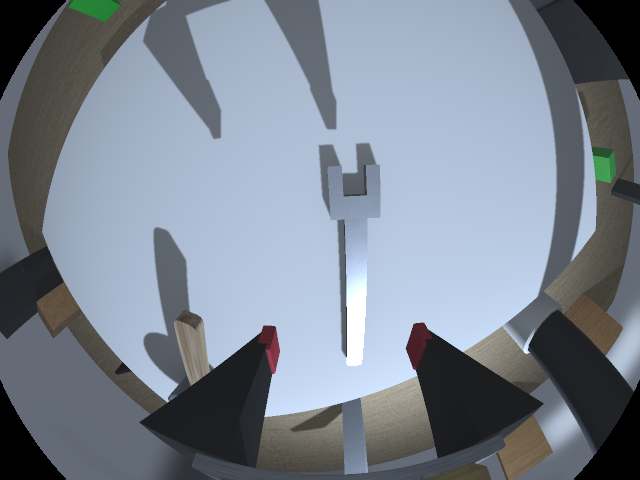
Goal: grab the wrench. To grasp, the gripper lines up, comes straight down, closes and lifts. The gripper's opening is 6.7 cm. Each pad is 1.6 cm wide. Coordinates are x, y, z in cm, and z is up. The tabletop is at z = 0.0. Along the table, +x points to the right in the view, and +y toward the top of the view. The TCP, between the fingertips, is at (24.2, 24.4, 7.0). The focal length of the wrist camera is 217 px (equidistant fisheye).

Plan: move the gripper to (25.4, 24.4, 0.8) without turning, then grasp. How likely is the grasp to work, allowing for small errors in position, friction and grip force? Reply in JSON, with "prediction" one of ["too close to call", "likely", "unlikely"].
{"prediction": "too close to call"}

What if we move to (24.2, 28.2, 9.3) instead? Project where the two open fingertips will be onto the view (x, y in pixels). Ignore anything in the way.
(252, 307) and (451, 303)
